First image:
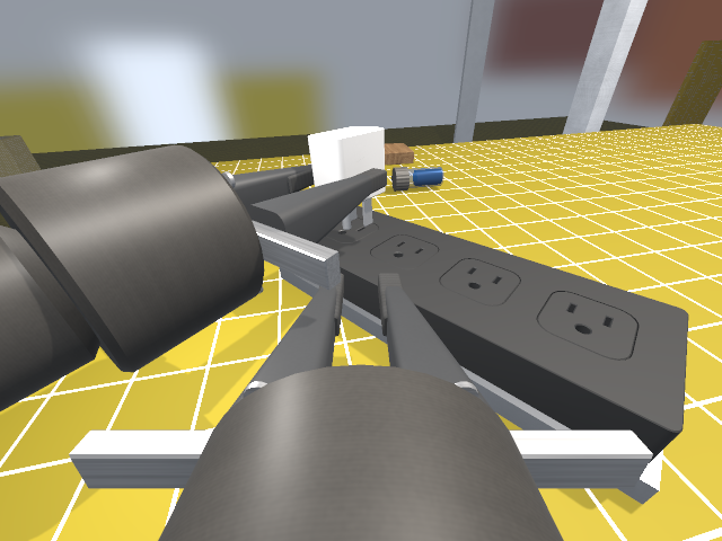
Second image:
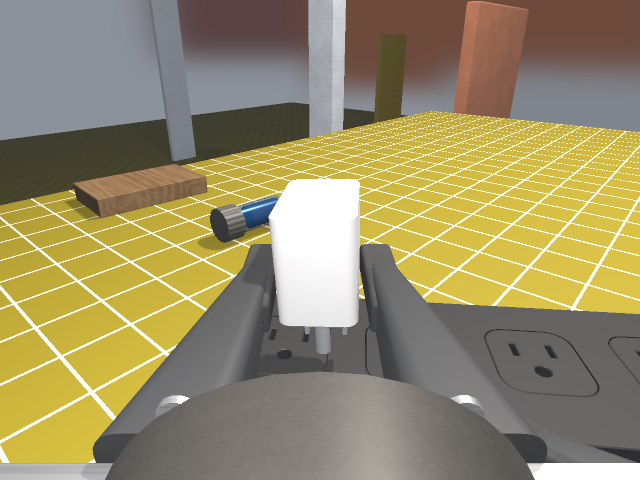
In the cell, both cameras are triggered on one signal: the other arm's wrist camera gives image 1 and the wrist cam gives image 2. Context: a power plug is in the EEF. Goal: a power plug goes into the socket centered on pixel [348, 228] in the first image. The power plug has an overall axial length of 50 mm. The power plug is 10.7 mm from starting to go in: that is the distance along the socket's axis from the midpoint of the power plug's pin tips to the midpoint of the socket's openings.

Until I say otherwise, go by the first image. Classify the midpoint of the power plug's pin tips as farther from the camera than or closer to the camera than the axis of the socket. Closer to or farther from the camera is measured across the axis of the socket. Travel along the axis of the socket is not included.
closer
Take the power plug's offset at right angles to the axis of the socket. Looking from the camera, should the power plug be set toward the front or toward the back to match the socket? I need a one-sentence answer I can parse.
It should be set toward the back.
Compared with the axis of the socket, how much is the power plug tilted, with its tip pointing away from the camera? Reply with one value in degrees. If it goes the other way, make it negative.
-1.9
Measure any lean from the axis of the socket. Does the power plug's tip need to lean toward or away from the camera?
It needs to lean away from the camera.
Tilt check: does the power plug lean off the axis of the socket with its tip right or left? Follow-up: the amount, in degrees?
right, 1.8°
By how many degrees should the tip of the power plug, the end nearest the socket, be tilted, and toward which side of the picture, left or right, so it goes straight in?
1.8° to the left
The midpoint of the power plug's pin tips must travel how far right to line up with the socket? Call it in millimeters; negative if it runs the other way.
-3.6
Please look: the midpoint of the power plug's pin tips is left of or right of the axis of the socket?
right
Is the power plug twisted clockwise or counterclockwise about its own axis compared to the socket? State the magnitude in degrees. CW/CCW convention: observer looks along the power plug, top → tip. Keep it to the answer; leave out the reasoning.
clockwise, 0.2°
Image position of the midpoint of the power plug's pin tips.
(354, 225)
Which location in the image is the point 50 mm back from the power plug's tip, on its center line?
(346, 132)
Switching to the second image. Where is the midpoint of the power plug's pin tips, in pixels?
(325, 339)
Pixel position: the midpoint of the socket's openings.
(286, 343)
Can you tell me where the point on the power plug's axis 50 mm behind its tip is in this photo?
(318, 196)
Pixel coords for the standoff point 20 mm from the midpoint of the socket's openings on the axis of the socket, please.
(285, 297)
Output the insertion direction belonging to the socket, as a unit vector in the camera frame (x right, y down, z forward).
[0.00, 0.91, 0.42]
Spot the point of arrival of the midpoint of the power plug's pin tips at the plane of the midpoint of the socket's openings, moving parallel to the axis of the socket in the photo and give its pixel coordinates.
(325, 364)
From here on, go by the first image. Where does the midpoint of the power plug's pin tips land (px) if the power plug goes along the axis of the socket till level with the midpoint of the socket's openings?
(355, 241)
